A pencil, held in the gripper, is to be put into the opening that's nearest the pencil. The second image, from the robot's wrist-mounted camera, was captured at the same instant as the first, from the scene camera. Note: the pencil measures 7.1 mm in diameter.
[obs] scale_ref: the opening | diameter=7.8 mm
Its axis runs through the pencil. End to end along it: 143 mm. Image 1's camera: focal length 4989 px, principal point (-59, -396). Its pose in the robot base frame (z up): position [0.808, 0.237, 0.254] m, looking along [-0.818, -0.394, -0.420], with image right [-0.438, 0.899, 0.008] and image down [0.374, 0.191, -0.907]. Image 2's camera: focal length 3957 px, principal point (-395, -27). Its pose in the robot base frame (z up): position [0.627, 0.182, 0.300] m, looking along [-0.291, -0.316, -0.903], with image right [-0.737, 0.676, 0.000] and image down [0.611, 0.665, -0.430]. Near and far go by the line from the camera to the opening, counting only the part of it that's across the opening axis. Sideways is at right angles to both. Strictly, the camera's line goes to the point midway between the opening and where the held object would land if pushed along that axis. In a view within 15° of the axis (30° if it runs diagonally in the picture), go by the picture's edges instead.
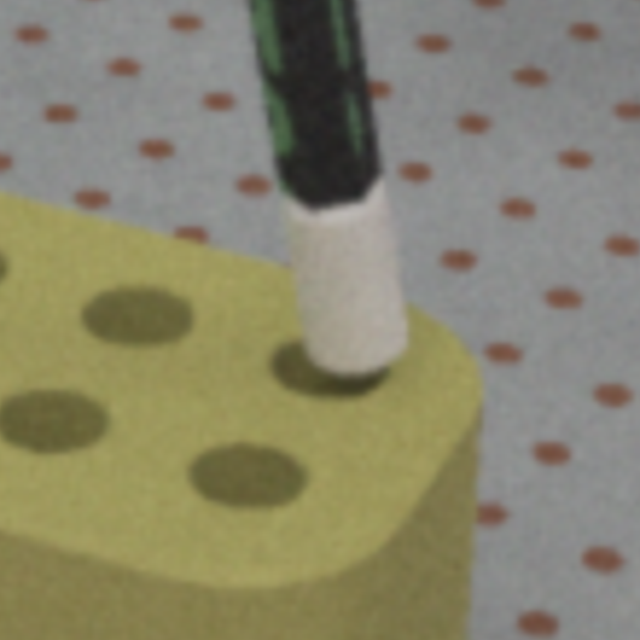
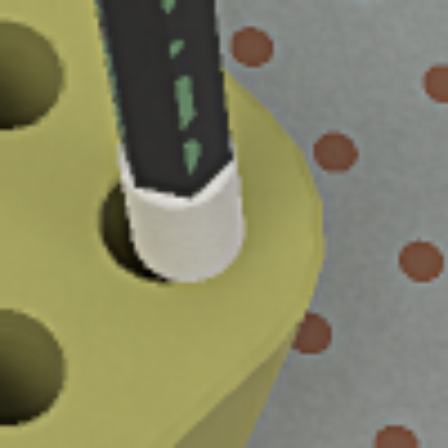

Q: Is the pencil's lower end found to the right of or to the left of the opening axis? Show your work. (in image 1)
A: Bottom at (358, 352), opening at (328, 365)
Gap along the axis ≈ 1.7 mm
Pushed straight in, it lands at (357, 373)
Its miss has a component of 29.3 px right
Scale that way ≈ 14.66 px/mm
Offset = 29.3 / 14.66 = 2.0 mm
Answer: Right
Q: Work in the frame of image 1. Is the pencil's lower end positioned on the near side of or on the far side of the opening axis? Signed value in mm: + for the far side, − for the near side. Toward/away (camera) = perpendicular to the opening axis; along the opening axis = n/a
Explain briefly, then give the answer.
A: Image 1: bottom at (358, 352), opening at (328, 365)
Image 2: bottom at (188, 235), opening at (161, 222)
Let g be the gap along the axis, d the offset away from image 1's camera, and s the offset to the right in image 1
s ≈ 2.0 mm
In image 1 it looks 1.0 mm out along the axis: 0.84 g + 0.55 d = 1.0
In image 2 it looks -0.2 mm out along the axis: 0.39 g + 0.91 d - 0.11 s = -0.2
Solving: g = 1.6 mm, d = -0.7 mm
Answer: -0.7
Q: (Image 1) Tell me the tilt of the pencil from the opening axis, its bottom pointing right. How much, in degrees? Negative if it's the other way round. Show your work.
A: Bottom at (358, 352)
20 mm back along its center line: (319, 111)
If it were straight, that would be at (371, 98)
The difference has a component of 51.2 px left
At about 15.1 px/mm, that's 51.2 / 15.1 = 3.4 mm
Its rear end leans asin(3.4 / 20) = 10° that way, so its bottom points right
Answer: 10
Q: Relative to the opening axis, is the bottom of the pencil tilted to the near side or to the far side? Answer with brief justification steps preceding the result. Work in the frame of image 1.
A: If it were straight, the pencil would be seen about 57° from end-on
It's seen about 53° from end-on
Its rear end leans 57 - 53 = 4° to the near side, so its bottom points to the far side
Answer: Far side
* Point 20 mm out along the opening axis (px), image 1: (340, 112)
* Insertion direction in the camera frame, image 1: [-0.01, 0.91, 0.42]
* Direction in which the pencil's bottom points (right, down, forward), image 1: [0.17, 0.87, 0.47]
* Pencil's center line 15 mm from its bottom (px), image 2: (175, 143)
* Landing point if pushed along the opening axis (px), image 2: (185, 245)
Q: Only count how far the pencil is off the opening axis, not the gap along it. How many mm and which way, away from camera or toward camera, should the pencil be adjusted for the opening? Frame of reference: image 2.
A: 1.0 mm away from the camera.
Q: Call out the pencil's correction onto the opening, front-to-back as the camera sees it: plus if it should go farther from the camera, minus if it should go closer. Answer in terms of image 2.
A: +1.0 mm
